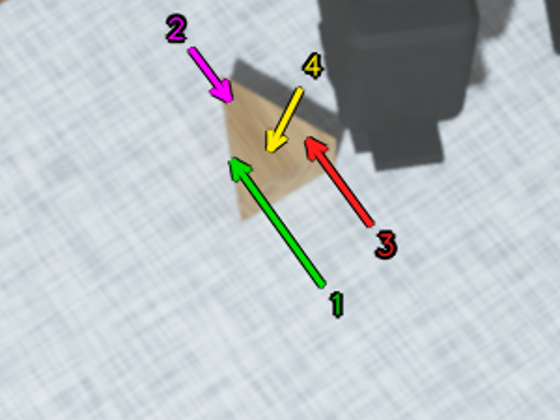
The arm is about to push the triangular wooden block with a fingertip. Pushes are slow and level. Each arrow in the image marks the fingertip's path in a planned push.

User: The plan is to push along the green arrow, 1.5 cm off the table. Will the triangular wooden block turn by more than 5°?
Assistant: Yes.
